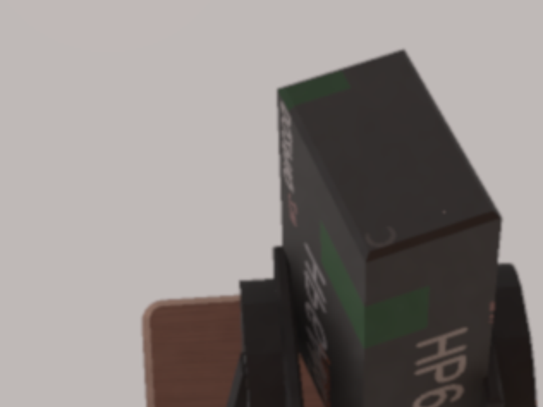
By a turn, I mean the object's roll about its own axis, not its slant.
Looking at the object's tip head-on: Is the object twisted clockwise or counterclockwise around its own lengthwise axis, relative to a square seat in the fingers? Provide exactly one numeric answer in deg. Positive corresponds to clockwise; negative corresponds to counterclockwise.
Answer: -16.9
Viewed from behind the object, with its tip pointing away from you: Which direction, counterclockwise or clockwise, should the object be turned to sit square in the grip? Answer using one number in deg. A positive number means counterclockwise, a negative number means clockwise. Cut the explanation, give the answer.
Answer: 16.9
